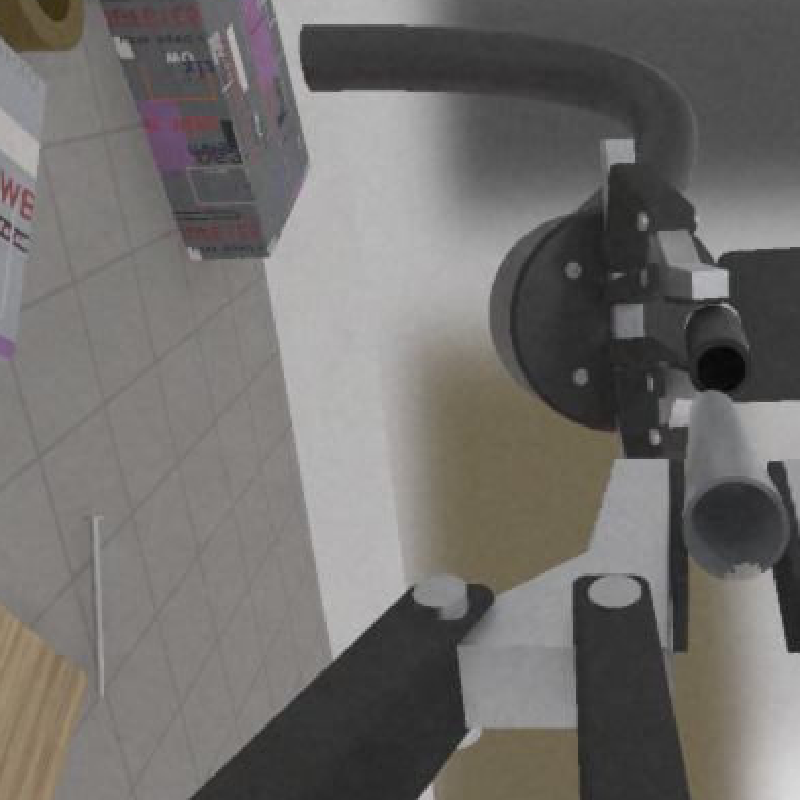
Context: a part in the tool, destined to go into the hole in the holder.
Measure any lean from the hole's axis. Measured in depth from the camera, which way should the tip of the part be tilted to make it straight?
Toward the camera
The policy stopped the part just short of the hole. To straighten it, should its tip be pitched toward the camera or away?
Its tip should be pitched toward the camera.
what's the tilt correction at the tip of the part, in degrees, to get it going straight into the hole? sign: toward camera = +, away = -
+14°
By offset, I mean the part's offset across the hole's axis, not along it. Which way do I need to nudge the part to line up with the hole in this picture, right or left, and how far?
Right, 3.7 mm
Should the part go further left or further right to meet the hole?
right
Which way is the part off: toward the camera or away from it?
Away from the camera, 6.8 mm.
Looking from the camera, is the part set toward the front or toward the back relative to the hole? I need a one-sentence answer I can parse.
It is set toward the back.
